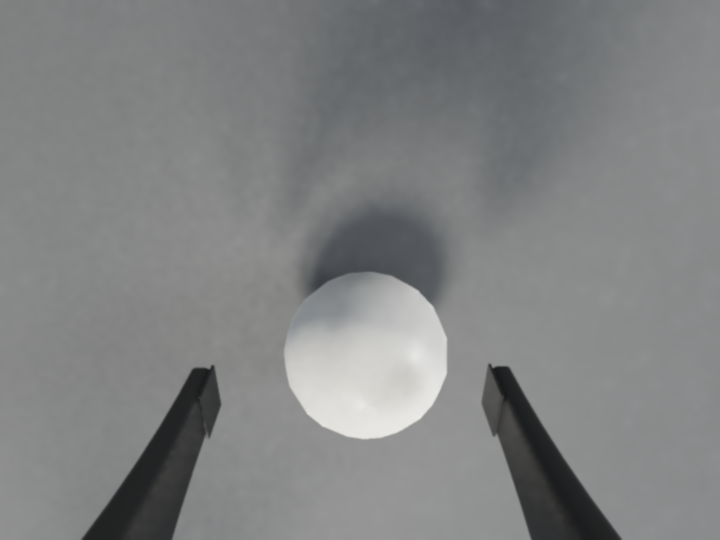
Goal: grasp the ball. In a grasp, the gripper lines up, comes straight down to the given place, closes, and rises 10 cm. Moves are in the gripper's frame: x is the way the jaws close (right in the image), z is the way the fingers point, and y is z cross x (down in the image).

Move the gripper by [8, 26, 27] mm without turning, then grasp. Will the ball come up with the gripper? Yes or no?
Yes
